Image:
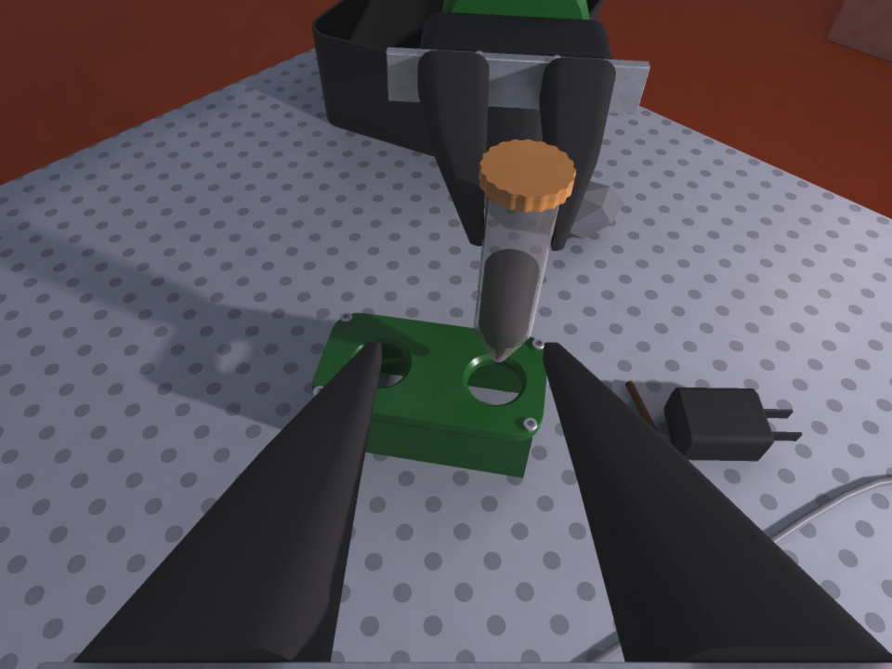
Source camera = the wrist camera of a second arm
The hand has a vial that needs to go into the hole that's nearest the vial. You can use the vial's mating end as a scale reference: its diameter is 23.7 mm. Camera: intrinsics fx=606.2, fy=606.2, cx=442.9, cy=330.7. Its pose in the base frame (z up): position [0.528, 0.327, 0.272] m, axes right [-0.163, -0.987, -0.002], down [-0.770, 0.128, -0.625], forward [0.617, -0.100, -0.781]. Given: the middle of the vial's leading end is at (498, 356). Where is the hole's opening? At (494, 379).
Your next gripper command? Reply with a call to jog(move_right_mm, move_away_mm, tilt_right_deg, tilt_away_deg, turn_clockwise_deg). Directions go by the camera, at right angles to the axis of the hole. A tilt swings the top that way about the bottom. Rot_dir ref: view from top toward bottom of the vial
jog(-0.3, -1.2, -1, -1, 0)
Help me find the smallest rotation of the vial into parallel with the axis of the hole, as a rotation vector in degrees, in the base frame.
[-2, 0, 0]
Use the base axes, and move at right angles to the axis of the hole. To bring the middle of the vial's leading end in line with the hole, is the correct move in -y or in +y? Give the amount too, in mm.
+y, 0.7 mm
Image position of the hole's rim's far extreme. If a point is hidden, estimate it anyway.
(497, 357)
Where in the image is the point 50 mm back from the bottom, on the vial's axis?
(510, 276)
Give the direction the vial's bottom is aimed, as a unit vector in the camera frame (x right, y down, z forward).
[-0.02, 0.63, 0.77]
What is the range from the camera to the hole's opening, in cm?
27.7 cm
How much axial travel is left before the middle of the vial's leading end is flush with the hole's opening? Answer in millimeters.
15.5 mm
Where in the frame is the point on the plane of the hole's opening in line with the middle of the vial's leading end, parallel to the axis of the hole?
(495, 377)
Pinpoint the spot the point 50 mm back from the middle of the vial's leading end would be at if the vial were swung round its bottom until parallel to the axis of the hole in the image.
(507, 277)
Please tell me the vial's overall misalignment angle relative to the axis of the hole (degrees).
2°
